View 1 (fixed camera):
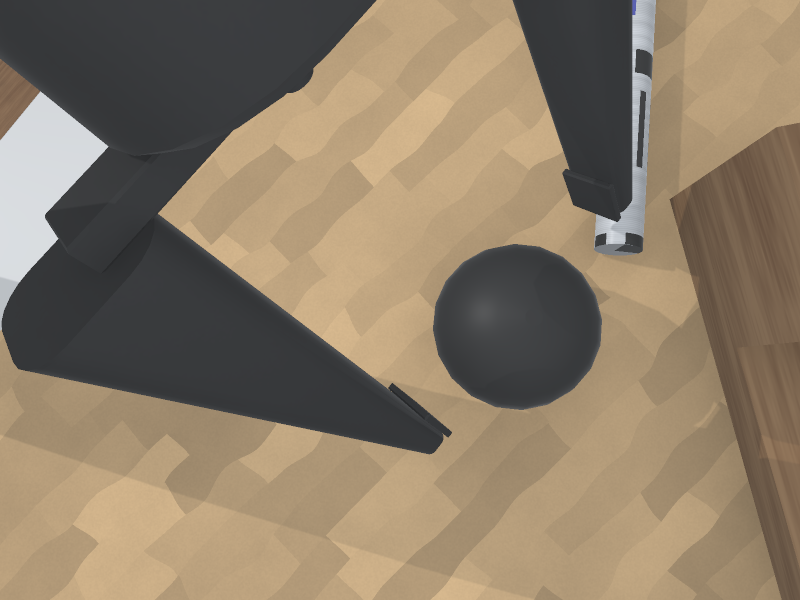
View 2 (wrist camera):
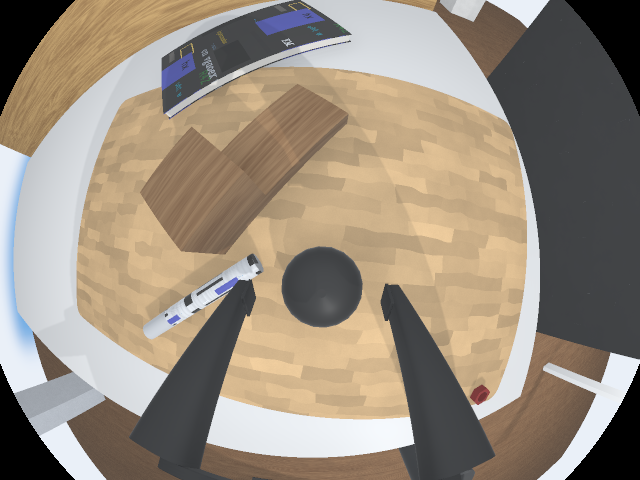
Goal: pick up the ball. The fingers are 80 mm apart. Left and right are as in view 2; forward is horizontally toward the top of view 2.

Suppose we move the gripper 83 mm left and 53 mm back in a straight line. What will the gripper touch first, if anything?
The ball
